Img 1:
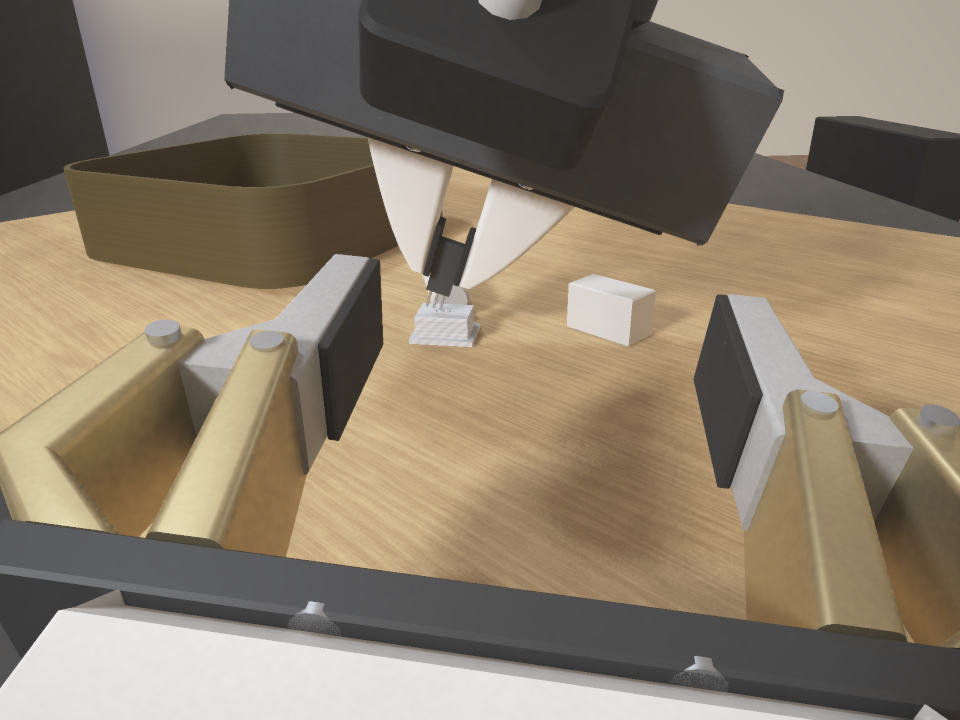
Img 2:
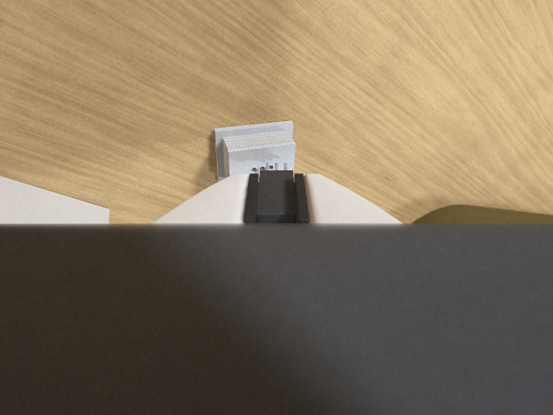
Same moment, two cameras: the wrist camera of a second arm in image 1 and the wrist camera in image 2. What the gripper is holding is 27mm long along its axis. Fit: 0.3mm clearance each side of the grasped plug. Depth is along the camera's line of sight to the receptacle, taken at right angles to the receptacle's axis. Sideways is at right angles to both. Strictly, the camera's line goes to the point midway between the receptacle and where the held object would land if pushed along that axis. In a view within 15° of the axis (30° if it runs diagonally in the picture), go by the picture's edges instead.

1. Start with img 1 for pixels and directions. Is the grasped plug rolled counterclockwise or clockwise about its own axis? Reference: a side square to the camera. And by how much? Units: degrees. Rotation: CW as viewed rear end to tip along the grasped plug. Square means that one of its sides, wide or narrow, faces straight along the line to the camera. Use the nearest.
Can't tell exactly from this view: somewhere between 17.0 degrees clockwise and 11.0 degrees counterclockwise. I'd look again from closer, or from another side.
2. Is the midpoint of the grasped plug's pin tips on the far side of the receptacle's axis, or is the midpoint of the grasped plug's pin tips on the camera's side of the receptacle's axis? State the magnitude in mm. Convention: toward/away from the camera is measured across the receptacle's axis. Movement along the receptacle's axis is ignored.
Camera's side, 2 mm
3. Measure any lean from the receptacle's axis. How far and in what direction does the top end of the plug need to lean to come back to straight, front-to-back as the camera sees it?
11.9° away from the camera
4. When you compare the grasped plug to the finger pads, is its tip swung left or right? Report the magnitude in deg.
0.0 degrees
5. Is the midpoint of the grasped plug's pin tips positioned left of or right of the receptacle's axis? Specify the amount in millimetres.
Left, 4 mm
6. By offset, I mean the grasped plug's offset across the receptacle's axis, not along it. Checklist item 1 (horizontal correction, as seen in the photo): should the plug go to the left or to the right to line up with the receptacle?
Right
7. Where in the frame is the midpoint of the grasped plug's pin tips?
[433, 307]
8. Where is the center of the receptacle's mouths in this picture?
[444, 310]
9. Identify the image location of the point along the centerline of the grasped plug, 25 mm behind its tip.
[450, 247]
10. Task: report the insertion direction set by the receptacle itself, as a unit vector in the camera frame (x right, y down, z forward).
[0.01, 0.90, 0.43]
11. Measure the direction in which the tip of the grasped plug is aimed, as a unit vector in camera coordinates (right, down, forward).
[-0.28, 0.78, 0.56]
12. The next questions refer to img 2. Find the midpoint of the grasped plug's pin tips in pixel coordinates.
[276, 163]
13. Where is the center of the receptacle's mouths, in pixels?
[262, 169]
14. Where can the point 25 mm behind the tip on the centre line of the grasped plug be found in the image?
[276, 214]
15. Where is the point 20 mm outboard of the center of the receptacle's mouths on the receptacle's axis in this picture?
[285, 214]
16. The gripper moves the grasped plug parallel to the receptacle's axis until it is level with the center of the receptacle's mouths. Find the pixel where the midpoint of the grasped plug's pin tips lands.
[274, 159]
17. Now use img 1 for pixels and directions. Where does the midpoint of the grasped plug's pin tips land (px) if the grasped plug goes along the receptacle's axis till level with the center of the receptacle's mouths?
[433, 313]
